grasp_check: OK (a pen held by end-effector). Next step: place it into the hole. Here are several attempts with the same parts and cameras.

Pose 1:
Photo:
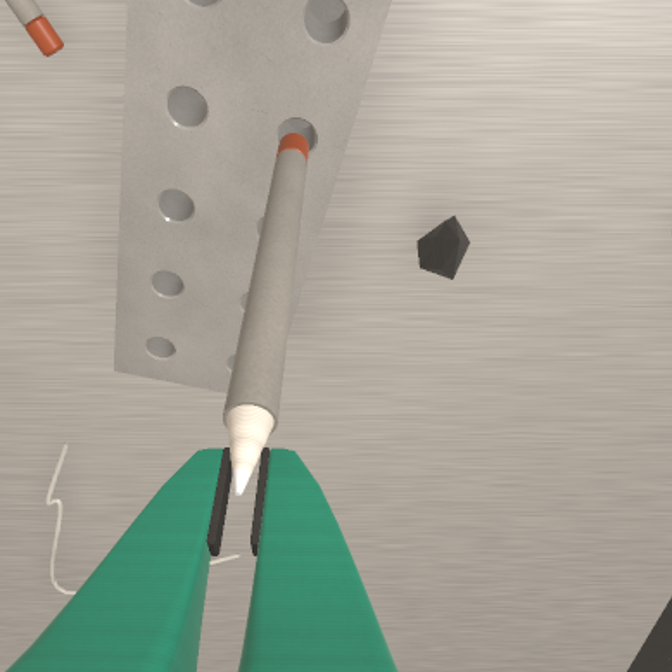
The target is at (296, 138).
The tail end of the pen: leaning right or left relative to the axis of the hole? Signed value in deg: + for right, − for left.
0

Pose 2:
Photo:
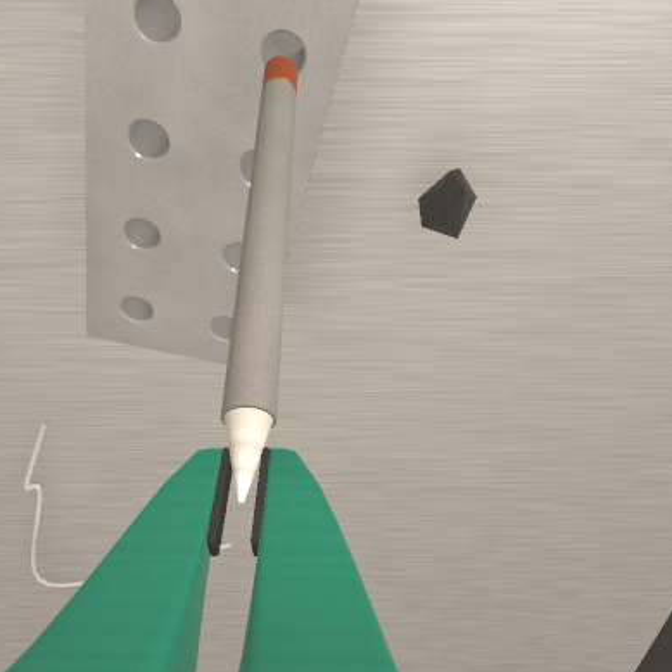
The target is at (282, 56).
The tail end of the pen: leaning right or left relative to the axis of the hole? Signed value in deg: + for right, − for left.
4

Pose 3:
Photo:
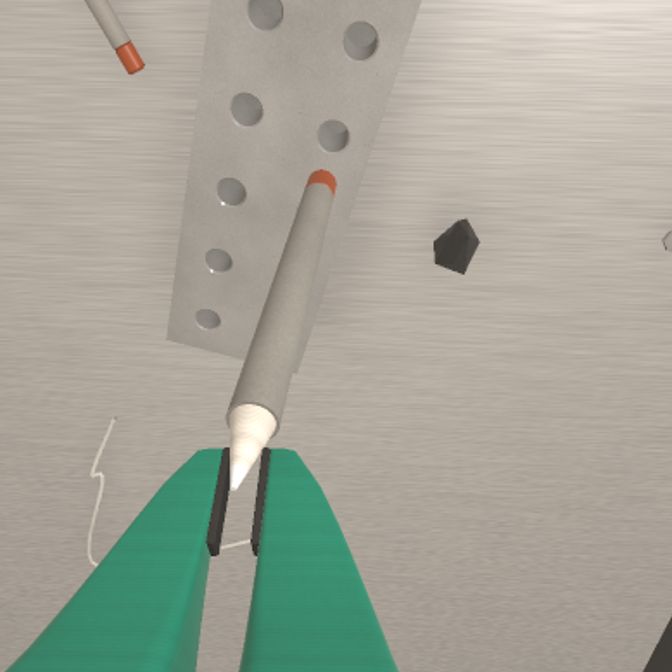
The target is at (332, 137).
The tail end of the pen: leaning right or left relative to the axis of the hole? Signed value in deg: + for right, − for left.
-2

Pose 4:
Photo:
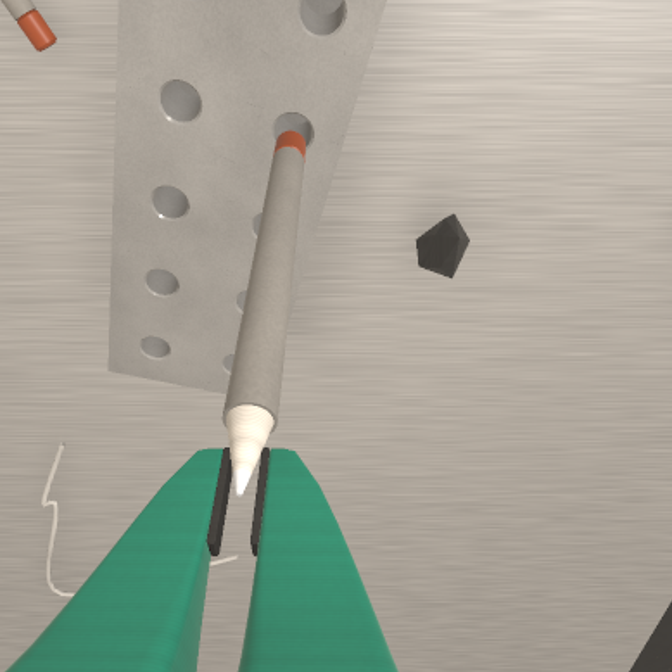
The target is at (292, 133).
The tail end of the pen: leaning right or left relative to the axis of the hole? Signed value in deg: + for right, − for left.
0

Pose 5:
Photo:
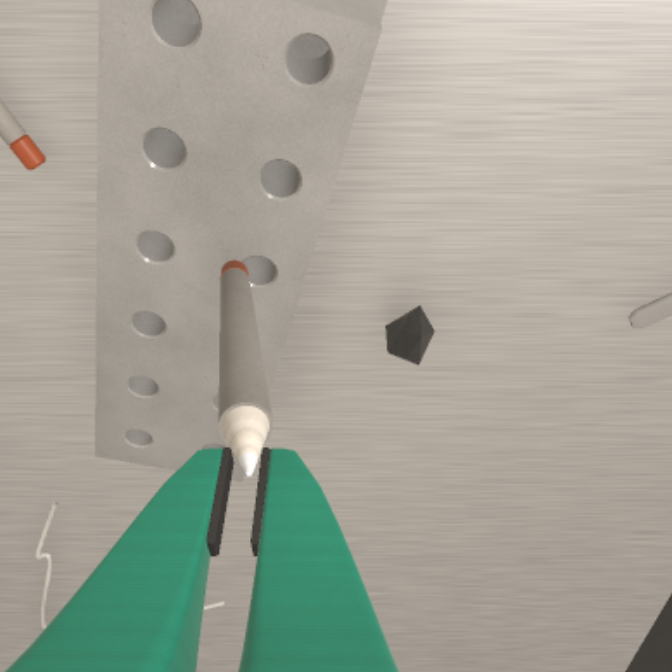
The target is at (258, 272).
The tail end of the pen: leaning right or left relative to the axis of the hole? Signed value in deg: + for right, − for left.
5

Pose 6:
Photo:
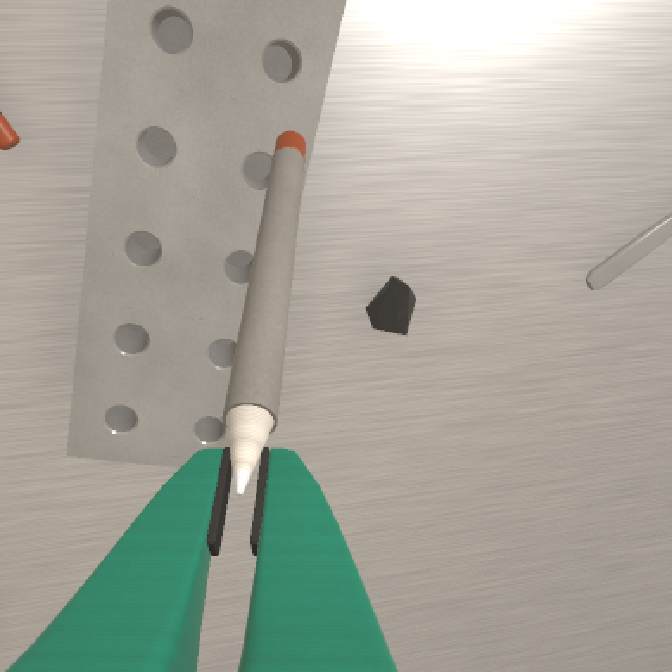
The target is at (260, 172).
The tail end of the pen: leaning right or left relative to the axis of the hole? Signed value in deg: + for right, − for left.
-10

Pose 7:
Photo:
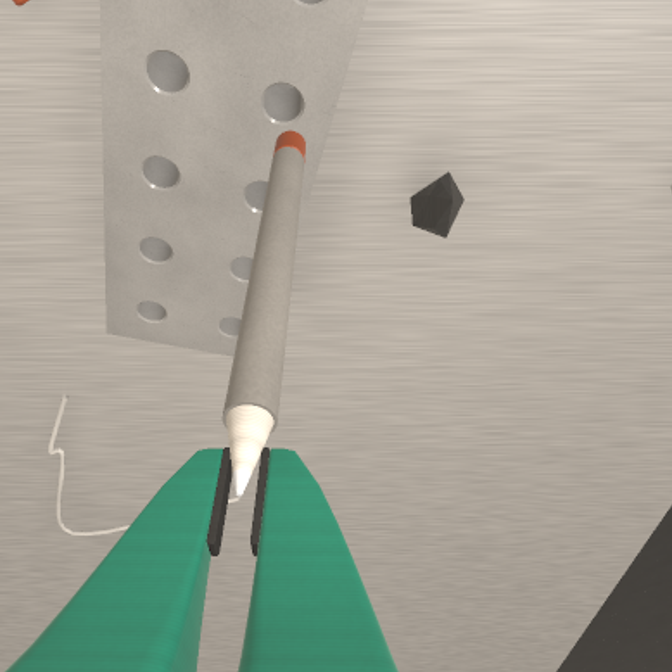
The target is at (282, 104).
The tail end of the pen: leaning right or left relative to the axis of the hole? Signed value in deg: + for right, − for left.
-1

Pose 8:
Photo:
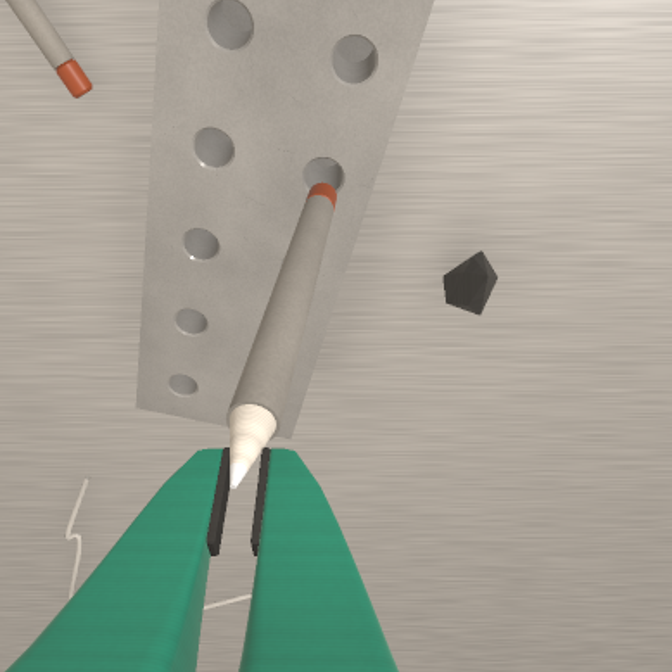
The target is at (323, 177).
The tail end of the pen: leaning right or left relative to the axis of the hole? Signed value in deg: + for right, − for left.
-4
